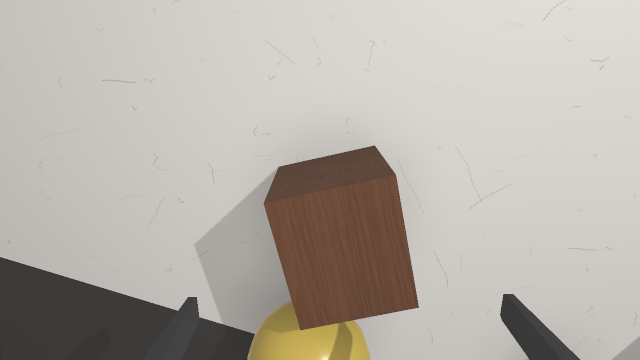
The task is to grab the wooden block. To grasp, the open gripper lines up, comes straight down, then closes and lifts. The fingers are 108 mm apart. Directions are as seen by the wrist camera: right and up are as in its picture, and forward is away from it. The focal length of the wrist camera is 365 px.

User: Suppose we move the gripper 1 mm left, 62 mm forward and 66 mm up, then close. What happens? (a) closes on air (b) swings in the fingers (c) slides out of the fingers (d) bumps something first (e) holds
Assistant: a

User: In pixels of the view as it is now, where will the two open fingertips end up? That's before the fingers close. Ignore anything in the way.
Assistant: (234, 140) and (440, 138)
